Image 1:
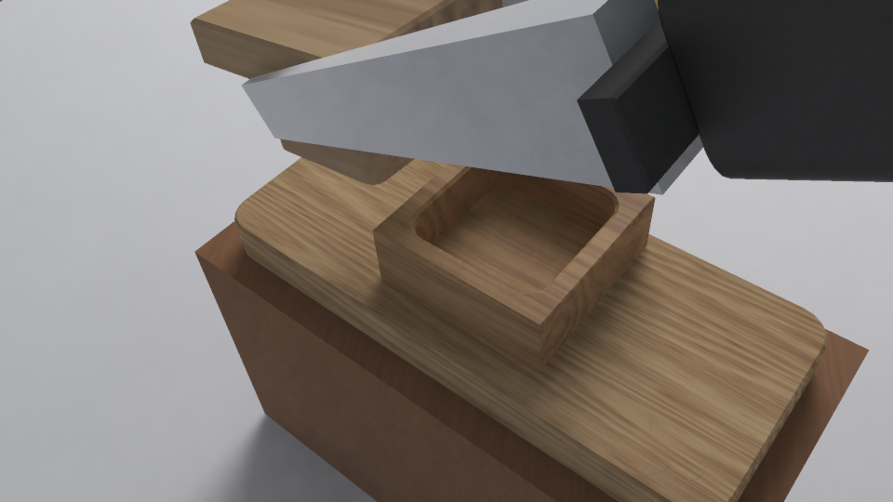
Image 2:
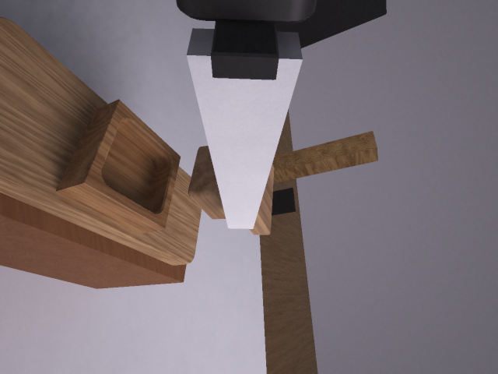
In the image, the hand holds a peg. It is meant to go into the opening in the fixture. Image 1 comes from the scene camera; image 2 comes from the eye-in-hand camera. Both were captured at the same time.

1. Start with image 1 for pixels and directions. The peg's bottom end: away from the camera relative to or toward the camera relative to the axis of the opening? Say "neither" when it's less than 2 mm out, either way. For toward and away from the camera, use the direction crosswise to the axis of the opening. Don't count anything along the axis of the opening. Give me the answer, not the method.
Away
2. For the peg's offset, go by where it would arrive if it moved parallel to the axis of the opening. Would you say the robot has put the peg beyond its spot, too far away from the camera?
Yes
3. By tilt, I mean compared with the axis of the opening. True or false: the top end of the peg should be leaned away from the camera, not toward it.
False
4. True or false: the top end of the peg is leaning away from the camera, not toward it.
True
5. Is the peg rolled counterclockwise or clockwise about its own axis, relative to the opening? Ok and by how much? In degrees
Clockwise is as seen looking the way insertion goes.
0 deg
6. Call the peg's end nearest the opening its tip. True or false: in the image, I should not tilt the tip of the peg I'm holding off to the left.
False
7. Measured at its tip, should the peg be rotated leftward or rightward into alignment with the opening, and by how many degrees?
Leftward, 3°
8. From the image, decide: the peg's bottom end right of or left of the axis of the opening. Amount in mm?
Left, 36.6 mm
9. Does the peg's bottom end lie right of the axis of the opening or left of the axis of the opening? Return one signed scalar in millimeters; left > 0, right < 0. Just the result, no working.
36.6
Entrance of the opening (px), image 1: [514, 212]
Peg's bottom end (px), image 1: [374, 134]
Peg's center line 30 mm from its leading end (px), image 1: [352, 34]
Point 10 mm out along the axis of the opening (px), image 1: [514, 186]
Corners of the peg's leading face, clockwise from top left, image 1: [282, 148], [372, 88], [466, 119], [376, 188]
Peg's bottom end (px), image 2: [205, 184]
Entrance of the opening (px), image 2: [143, 166]
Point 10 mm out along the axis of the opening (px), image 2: [156, 162]
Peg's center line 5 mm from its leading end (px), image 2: [212, 183]
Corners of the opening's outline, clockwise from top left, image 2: [124, 114], [174, 158], [160, 216], [99, 178]
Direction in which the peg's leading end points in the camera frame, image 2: [-0.95, 0.08, 0.31]
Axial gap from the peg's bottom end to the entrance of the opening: 14.4 mm
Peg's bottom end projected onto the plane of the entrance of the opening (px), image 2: [188, 188]
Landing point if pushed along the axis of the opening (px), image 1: [380, 172]
